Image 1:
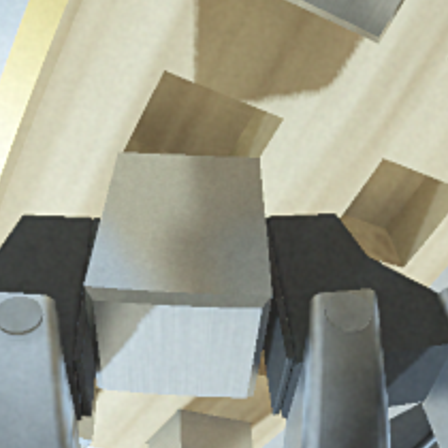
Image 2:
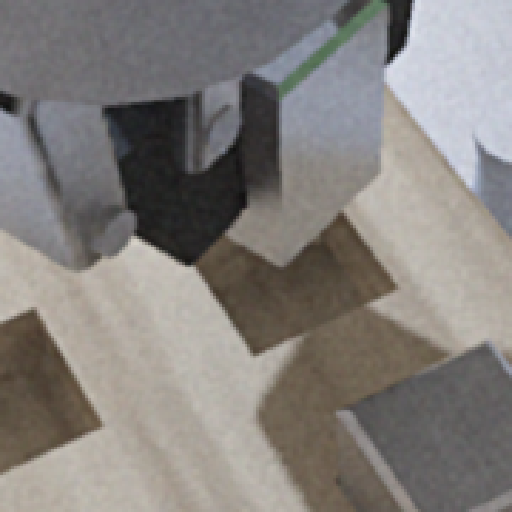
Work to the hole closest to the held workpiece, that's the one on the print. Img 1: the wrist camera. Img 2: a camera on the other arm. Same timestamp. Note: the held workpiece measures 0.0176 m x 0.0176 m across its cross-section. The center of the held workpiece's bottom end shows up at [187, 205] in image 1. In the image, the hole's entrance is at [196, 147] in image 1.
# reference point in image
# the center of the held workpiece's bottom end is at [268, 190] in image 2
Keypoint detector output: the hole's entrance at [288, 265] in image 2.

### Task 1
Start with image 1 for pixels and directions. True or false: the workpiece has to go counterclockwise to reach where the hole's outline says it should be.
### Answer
False.

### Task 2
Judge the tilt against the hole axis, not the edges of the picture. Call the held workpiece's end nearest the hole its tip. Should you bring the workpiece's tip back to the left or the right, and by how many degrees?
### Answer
The left, 4.5°

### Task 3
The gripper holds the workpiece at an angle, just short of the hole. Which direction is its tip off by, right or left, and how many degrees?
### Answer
Right, 4.5 degrees

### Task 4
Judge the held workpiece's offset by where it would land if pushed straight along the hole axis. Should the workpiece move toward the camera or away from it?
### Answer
toward

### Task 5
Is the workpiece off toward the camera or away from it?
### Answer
away
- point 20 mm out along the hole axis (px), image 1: [204, 241]
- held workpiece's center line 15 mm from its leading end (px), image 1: [181, 287]
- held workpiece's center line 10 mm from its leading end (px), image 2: [266, 121]
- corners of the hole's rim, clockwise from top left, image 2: [178, 243], [320, 180], [400, 288], [253, 357]
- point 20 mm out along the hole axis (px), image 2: [277, 143]
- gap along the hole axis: 9 mm
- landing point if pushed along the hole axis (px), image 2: [273, 244]
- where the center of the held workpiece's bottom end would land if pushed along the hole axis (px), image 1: [185, 165]

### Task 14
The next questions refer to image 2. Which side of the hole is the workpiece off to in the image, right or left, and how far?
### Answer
Left, 1 mm

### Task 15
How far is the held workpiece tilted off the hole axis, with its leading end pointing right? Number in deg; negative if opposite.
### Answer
-2.7
